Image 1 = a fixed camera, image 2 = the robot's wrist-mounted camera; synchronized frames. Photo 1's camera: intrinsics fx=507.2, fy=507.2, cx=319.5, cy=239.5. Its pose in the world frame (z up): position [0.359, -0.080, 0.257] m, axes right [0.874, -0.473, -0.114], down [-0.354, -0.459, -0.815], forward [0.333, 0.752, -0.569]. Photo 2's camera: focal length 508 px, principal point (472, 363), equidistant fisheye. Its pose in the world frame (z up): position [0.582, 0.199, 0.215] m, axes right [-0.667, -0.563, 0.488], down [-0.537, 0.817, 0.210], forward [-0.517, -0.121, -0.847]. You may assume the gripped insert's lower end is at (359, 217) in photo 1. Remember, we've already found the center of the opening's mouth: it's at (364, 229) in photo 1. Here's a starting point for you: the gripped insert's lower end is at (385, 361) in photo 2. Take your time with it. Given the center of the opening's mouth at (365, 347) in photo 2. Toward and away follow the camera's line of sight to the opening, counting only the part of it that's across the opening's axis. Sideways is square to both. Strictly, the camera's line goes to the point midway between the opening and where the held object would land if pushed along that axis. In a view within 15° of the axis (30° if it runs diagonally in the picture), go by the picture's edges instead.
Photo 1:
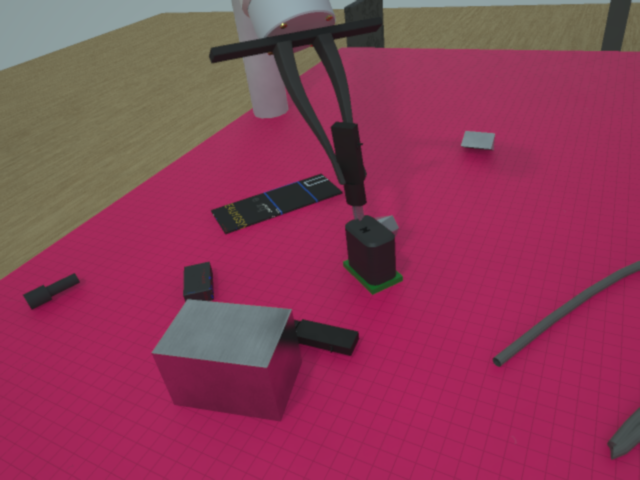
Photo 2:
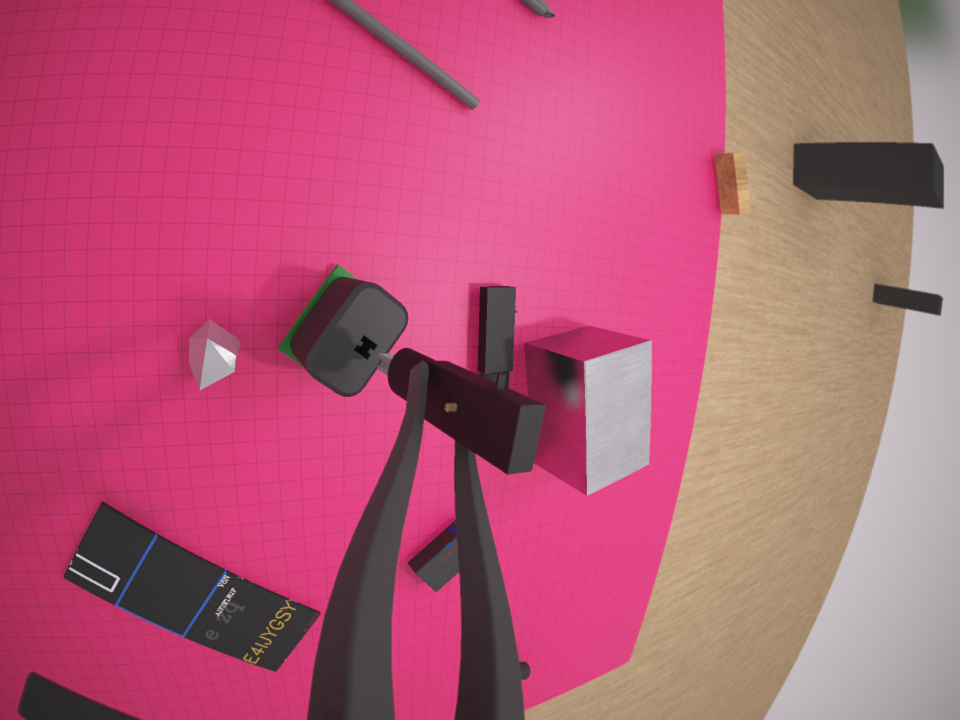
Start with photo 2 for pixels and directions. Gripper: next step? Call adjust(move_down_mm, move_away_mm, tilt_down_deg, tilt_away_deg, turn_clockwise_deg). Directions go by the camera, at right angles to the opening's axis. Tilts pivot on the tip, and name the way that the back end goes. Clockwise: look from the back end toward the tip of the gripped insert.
adjust(-0.4, -4.0, 1, -5, 31)

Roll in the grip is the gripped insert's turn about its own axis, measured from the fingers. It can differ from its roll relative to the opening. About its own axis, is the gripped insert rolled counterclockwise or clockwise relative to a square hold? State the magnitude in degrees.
Counterclockwise, 31°

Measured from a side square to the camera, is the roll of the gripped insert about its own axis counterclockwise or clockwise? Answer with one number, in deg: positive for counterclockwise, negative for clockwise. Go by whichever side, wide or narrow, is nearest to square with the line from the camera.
25
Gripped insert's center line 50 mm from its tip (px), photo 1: (349, 158)
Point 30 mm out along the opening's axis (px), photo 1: (362, 195)
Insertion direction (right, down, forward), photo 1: [0.11, 0.81, 0.57]
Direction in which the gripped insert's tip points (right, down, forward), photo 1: [0.18, 0.77, 0.61]
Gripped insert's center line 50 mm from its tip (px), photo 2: (465, 406)
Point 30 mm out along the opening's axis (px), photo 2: (395, 365)
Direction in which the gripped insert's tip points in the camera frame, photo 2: [-0.56, -0.24, 0.80]
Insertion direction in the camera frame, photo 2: [-0.49, -0.21, 0.85]
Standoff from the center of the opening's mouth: 12.2 mm
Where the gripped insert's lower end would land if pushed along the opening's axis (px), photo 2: (373, 354)
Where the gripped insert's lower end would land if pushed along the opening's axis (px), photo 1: (360, 231)
